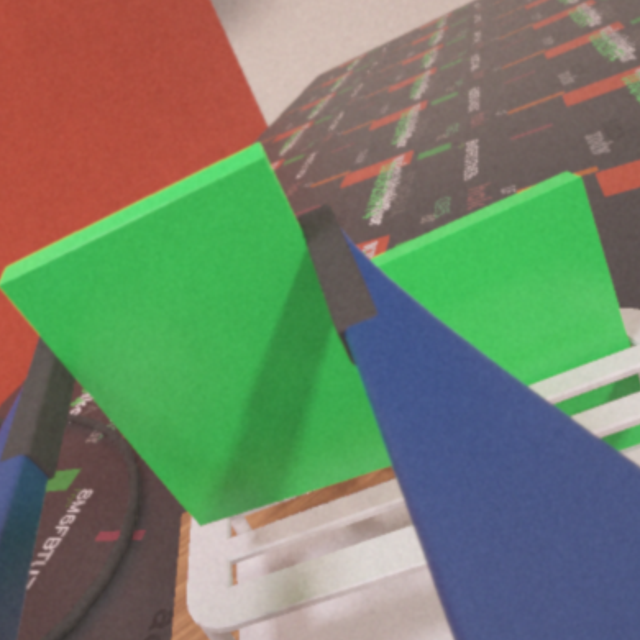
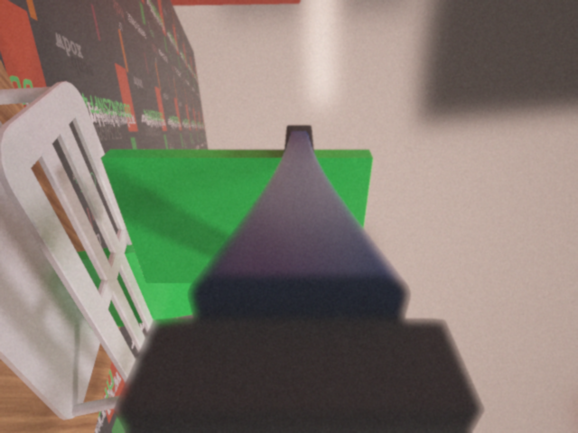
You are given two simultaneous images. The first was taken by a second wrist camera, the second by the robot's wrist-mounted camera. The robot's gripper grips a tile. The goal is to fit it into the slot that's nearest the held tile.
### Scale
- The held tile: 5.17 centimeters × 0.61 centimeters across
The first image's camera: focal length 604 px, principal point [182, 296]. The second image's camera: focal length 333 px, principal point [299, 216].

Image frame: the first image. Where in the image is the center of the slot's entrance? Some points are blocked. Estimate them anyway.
[328, 537]

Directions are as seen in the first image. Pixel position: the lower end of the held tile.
[297, 484]

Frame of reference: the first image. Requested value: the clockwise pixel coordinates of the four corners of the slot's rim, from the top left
[228, 559], [430, 489], [442, 513], [229, 585]

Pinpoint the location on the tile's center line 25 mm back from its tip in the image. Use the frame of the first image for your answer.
[254, 418]

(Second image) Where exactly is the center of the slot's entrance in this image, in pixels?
[76, 234]

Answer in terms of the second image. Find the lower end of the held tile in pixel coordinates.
[129, 223]

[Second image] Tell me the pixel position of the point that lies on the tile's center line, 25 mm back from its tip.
[202, 223]

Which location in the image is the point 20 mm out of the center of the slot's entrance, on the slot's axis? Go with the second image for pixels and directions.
[139, 226]

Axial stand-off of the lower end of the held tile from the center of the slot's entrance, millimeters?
16.7 mm

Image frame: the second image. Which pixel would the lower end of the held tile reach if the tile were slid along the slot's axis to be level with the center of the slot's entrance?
[76, 229]

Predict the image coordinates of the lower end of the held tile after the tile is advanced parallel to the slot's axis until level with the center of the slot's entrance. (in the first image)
[324, 534]

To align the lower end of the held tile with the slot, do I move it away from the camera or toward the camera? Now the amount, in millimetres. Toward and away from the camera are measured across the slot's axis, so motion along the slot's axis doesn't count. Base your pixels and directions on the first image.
1.5 mm toward

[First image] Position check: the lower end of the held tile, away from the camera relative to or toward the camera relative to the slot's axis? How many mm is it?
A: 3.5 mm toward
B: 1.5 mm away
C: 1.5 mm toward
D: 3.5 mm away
B

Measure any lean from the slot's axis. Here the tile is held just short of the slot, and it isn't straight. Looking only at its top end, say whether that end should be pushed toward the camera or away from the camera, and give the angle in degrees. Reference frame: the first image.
Away from the camera, 12.0°

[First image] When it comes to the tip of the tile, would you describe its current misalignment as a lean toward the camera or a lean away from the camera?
Away

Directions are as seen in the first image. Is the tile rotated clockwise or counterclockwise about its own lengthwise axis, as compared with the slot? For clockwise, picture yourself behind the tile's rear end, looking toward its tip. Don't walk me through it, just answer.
clockwise

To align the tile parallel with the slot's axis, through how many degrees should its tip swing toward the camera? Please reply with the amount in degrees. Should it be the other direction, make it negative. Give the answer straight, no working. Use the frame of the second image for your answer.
10.2

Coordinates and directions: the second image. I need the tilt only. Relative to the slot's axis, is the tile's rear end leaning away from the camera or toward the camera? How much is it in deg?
10.2 deg toward
